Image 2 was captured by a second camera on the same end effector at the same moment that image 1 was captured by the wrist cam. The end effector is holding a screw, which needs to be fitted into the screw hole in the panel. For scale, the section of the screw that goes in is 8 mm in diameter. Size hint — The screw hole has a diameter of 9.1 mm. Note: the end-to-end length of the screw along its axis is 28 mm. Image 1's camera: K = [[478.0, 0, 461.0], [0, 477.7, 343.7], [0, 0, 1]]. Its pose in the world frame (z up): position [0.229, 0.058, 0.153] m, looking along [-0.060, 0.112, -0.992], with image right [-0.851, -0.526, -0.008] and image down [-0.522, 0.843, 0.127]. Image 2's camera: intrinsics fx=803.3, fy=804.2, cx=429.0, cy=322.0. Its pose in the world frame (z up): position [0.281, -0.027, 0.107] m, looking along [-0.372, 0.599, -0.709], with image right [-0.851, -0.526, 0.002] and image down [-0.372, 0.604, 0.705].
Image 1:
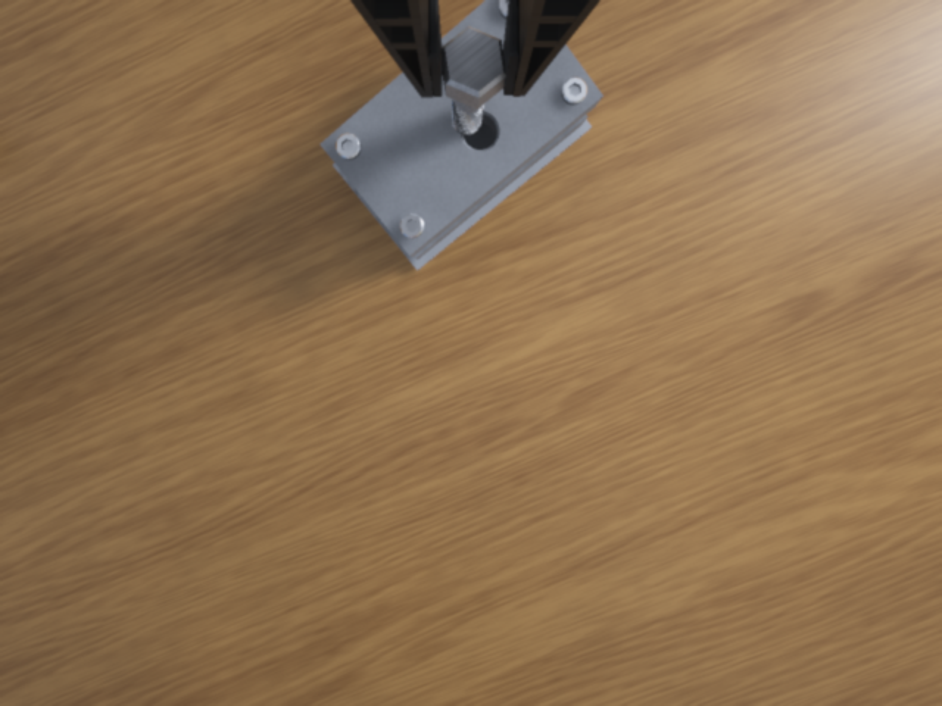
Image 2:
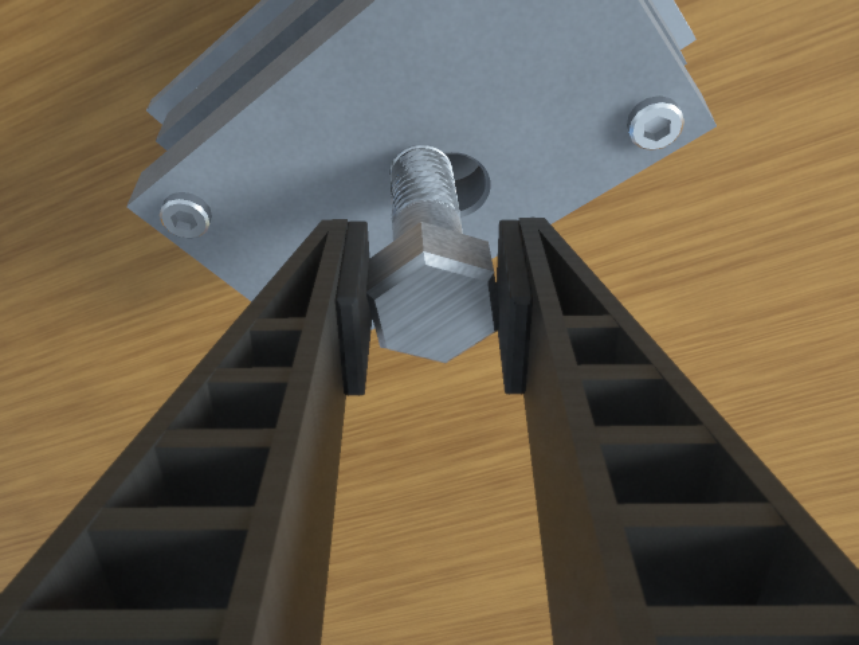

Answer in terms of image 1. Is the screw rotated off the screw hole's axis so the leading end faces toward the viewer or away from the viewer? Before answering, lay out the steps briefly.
If it were straight, the screw would be seen about 18° from end-on
It's seen about 23° from end-on
Its back end leans 23 - 18 = 5° away from the viewer, so its leading end points toward the viewer
Answer: toward
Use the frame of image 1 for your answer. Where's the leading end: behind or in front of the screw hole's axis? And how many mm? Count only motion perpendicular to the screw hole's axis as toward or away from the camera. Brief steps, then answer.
Image 1: leading end at [466, 120], screw hole at [480, 131]
Image 2: leading end at [421, 171], screw hole at [450, 186]
Let g be the gap along the axis, d the offset away from image 1's camera, and s the offset to the right in image 1
s ≈ -3.8 mm
In image 1 it looks 2.3 mm out along the axis: 0.29 g + 0.96 d + 0.05 s = 2.3
In image 2 it looks -2.0 mm out along the axis: 0.58 g - 0.81 d + 0.08 s = -2.0
Solving: g = 0.5 mm, d = 2.4 mm
Answer: 2.4 mm behind
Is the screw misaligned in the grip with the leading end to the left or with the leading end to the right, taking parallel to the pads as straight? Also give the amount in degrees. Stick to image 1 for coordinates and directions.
3° left
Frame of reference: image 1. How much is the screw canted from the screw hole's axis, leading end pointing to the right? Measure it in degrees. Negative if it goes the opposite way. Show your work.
Leading end at [466, 120]
20 mm back along its center line: [471, 81]
If it were straight, that would be at [466, 89]
The difference has a component of 4.7 px to the right
At about 4.59 px/mm, that's 4.7 / 4.59 = 1.0 mm
Its back end leans asin(1.0 / 20) = 3° that way, so its leading end points to the left
Answer: -3
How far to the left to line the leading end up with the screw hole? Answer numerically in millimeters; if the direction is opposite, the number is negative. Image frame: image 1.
-3.8
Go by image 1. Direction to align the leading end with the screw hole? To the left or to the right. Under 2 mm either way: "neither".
right
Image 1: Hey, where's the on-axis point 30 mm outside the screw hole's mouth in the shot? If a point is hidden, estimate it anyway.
[484, 83]
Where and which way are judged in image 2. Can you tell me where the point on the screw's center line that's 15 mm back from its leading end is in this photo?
[428, 239]
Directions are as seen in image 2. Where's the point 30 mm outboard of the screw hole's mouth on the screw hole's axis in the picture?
[456, 360]
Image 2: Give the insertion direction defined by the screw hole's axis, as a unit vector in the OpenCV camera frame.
[0.00, -0.71, 0.71]
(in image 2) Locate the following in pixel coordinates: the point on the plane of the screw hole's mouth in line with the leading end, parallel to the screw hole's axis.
[421, 169]
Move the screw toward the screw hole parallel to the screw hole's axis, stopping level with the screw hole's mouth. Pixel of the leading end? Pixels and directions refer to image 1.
[466, 121]
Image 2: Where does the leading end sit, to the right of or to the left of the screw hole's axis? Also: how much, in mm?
3.6 mm left
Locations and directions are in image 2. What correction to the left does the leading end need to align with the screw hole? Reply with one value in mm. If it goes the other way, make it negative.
-3.6
